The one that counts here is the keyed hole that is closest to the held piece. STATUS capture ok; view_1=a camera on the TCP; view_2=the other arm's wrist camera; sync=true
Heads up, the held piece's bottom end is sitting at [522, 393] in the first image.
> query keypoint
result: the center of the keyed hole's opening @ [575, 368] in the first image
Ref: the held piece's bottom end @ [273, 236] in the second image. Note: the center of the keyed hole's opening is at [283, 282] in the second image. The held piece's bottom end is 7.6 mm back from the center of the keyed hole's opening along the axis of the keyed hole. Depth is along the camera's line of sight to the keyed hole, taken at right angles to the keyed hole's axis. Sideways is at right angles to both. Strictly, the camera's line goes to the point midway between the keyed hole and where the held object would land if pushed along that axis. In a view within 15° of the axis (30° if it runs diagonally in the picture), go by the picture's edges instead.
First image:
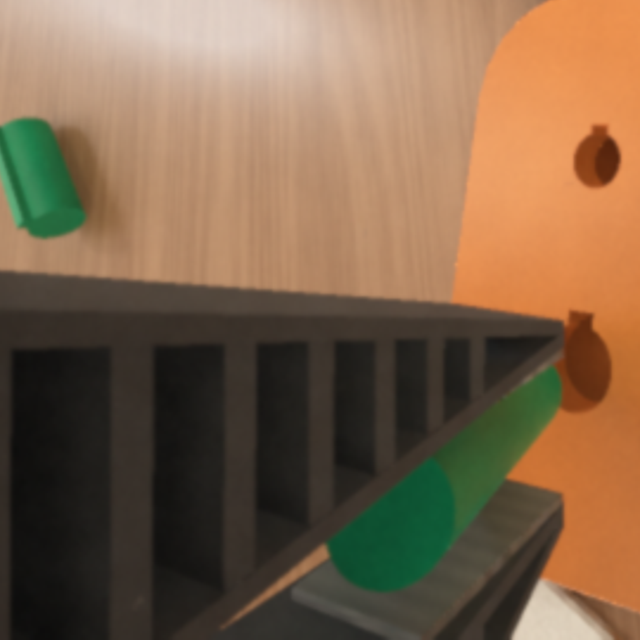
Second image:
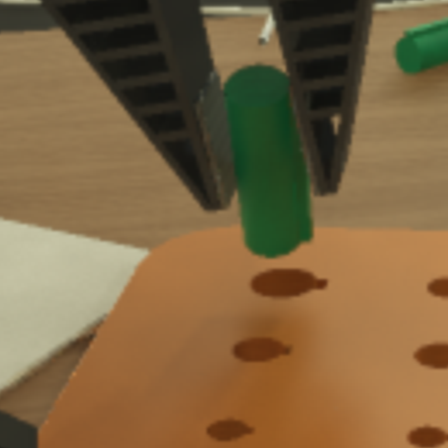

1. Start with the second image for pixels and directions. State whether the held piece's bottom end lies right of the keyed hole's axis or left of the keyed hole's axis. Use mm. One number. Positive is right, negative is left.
-1.4

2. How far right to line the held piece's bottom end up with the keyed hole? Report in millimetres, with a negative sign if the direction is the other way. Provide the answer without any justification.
1.4

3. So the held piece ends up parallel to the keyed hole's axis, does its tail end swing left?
No

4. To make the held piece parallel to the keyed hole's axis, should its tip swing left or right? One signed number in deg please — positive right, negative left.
-2.4

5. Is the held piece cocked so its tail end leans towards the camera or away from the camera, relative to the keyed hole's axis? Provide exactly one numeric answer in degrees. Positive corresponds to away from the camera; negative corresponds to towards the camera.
-22.1

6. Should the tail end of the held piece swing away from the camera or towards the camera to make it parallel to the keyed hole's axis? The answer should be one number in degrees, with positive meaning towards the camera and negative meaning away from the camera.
-22.1

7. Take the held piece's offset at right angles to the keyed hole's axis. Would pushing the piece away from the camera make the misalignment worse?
Yes

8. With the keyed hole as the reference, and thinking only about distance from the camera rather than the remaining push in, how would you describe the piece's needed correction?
Closer to the camera

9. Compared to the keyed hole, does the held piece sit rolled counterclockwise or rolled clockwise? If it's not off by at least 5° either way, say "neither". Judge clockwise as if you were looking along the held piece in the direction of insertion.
neither

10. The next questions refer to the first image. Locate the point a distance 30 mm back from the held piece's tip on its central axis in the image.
[416, 492]

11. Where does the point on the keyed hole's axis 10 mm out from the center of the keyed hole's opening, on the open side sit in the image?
[529, 386]

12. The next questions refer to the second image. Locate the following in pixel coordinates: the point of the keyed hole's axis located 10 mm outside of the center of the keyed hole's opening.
[281, 230]

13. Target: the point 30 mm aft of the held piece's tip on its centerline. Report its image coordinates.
[259, 107]

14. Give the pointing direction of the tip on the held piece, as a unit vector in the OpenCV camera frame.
[0.00, 0.72, 0.70]

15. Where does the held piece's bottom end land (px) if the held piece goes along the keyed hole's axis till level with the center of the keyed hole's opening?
[275, 275]

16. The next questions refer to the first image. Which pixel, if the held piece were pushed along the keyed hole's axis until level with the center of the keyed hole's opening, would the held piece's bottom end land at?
[557, 379]

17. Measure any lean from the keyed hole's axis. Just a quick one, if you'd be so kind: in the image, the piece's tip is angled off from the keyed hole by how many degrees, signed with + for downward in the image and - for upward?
-8.0°

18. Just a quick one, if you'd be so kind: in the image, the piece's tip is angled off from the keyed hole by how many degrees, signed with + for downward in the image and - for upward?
-8.0°
